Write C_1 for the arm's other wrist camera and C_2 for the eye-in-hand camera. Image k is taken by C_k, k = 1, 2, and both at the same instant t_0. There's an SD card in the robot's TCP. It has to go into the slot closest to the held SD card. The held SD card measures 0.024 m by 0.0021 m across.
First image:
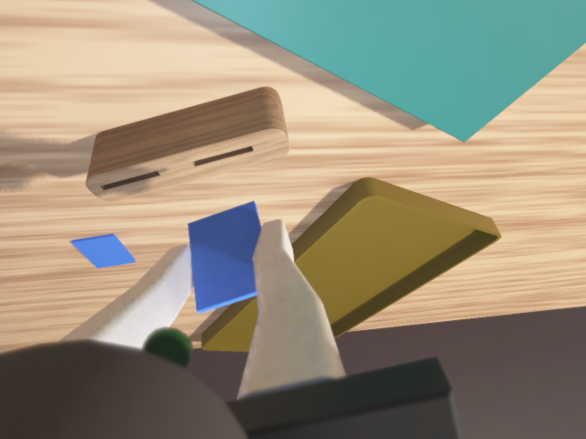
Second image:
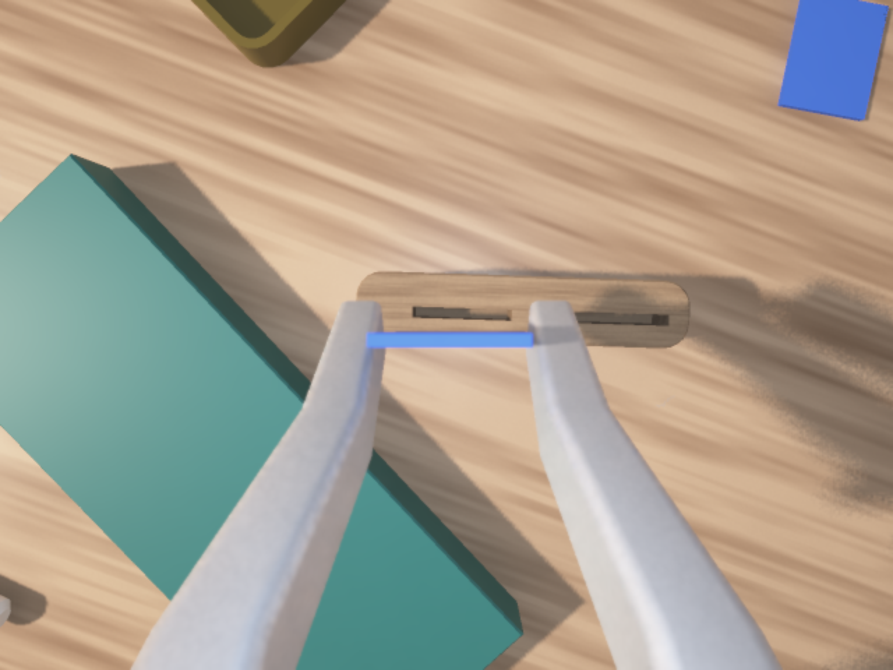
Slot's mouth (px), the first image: [222, 156]
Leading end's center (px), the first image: [221, 213]
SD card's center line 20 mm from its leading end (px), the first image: [230, 264]
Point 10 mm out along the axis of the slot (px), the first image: [223, 175]
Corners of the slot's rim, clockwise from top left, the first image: [191, 161], [251, 145], [253, 150], [194, 166]
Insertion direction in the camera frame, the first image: [-0.14, -0.80, 0.58]
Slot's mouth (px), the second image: [462, 313]
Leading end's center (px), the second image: [463, 336]
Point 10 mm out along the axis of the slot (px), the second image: [462, 314]
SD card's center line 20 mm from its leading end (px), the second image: [455, 338]
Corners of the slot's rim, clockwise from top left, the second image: [412, 306], [512, 309], [511, 320], [412, 317]
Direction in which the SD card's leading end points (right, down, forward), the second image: [0.08, 0.00, 1.00]
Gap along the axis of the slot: 30.4 mm
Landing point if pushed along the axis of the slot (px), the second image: [461, 329]
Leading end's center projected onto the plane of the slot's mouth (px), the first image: [219, 149]
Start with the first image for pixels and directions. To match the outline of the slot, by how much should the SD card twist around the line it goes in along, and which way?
Clockwise, 1.9°.
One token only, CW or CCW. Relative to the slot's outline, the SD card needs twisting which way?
CW
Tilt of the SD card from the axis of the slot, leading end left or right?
Left
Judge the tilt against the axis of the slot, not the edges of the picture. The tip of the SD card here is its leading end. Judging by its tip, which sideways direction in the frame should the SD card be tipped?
Right
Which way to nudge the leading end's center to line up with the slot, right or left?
Right
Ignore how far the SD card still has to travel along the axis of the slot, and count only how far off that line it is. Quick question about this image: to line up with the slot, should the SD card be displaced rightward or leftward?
It should be displaced rightward.
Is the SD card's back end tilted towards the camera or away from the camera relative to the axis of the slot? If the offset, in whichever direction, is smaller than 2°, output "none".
none
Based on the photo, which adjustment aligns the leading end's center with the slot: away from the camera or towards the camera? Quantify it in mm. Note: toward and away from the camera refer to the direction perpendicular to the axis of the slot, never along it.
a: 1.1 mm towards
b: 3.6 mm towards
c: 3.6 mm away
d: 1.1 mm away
c
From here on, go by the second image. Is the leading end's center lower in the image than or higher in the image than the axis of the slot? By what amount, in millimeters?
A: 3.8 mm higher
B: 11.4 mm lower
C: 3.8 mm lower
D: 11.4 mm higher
C
